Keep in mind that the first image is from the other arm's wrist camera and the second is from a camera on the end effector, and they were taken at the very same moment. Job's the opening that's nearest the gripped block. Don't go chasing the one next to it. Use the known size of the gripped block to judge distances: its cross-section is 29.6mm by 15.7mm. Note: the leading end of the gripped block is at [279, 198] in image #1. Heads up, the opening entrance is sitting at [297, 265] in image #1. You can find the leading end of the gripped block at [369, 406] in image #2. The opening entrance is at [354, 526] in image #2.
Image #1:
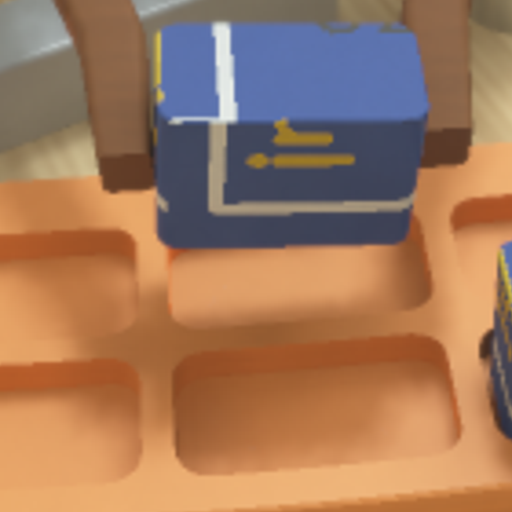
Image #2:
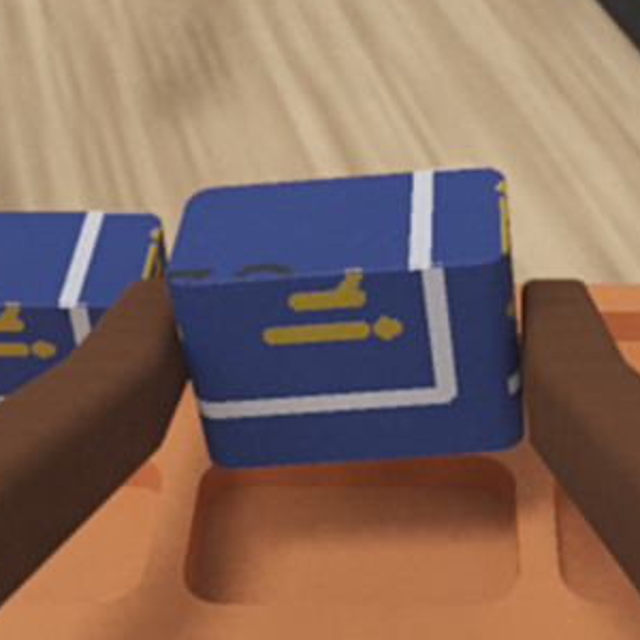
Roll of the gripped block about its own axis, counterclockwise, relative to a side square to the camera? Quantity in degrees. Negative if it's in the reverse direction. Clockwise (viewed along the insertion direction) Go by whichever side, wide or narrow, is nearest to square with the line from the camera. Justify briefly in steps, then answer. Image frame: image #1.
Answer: Across its bottom, its midline runs from [155, 200] to [402, 196]
Square to the camera, that would run from [155, 187] to [403, 208]
So it's rolled about 8° counterclockwise
Answer: 8
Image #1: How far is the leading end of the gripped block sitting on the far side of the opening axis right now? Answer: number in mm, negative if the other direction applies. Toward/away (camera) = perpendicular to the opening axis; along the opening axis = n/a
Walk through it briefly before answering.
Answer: Image #1: bottom at [279, 198], opening at [297, 265]
Image #2: bottom at [369, 406], opening at [354, 526]
Let g be the gap along the axis, d the offset away from image #1's camera, and s the offset to the right in image #1
s ≈ -1.7 mm
In image #1 it looks 8.0 mm out along the axis: 0.7 g + 0.71 d = 8.0
In image #2 it looks 11.1 mm out along the axis: 0.65 g - 0.76 d + 0.11 s = 11.1
Solving: g = 14.2 mm, d = -2.7 mm
Answer: -2.7
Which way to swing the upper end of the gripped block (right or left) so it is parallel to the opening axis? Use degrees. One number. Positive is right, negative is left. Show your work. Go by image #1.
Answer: Bottom at [279, 198]
20 mm back along its center line: [289, 78]
If it were straight, that would be at [271, 68]
The difference has a component of 17.2 px right
At about 9.02 px/mm, that's 17.2 / 9.02 = 1.9 mm
Its upper end leans asin(1.9 / 20) = 5° that way, so its bottom points left
Answer: -5
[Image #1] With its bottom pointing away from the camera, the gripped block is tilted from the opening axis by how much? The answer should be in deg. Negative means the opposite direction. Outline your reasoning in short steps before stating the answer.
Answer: If it were straight, the gripped block would be seen about 47° from end-on
It's seen about 42° from end-on
Its upper end leans 47 - 42 = 5° closer to the camera, so its bottom points farther from the camera
Answer: 5
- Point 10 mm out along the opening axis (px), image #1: [294, 208]
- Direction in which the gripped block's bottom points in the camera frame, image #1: [-0.09, 0.78, 0.62]
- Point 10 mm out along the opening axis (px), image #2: [350, 457]
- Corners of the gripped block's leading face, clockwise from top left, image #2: [227, 365], [520, 344], [526, 451], [205, 473]
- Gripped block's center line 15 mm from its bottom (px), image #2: [349, 278]
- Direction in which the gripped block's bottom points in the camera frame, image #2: [0.09, 0.85, 0.53]
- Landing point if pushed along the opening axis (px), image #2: [374, 505]
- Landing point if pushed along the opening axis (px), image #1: [284, 281]
